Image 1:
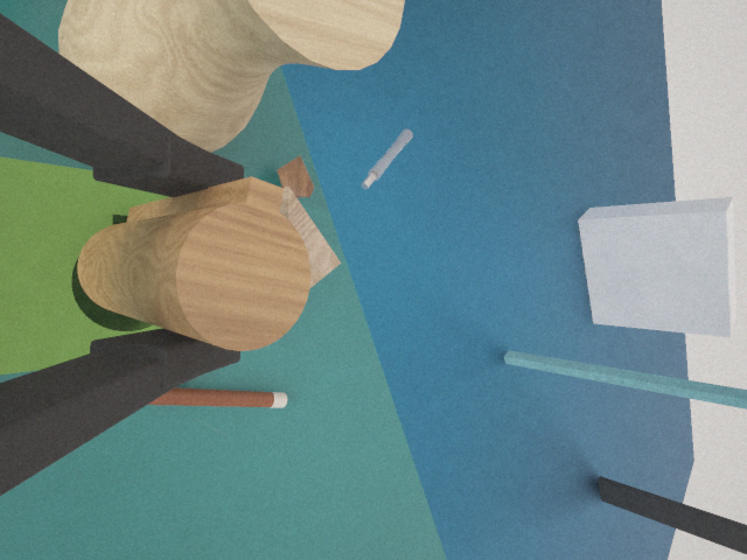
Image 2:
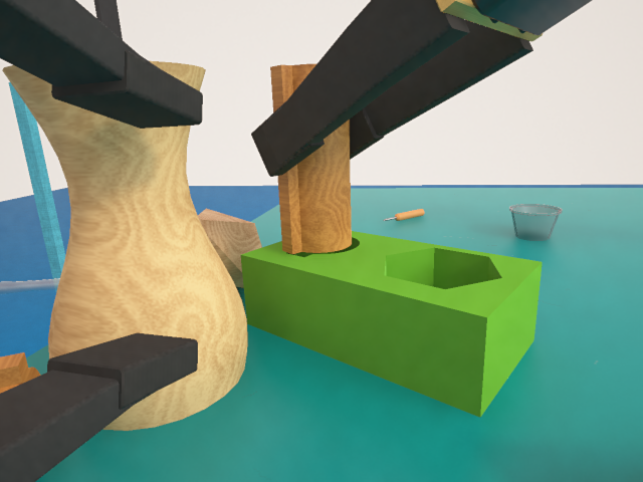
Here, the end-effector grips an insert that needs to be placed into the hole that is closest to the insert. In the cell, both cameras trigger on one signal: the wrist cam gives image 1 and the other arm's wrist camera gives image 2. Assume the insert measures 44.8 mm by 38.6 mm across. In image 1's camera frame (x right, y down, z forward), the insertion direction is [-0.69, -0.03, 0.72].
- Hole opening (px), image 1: [131, 280]
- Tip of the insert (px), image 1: [130, 268]
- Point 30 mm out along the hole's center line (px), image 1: [155, 284]
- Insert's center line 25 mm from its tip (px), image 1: [149, 269]
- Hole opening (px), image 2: [325, 243]
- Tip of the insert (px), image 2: [320, 243]
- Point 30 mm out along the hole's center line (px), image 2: [323, 196]
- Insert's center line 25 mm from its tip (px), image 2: [319, 204]
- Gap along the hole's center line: 1.6 mm
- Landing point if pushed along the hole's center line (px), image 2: [320, 245]
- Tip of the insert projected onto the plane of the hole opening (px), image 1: [128, 268]
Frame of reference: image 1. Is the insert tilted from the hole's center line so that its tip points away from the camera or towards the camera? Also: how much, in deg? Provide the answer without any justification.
0°
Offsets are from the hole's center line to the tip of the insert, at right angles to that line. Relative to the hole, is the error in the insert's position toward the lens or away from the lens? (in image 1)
Toward the lens
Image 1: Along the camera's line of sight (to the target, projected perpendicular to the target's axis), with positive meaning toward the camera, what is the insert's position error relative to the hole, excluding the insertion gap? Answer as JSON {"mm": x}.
{"mm": 1.6}
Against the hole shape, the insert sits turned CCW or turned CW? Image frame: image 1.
CW
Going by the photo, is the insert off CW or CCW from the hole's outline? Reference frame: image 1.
It's off 10° CW.
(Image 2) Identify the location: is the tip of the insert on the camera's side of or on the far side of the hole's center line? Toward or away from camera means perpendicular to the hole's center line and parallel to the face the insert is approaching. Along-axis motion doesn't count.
Camera's side
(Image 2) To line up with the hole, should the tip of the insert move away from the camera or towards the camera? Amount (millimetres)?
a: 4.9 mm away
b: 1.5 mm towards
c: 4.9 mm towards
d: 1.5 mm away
a
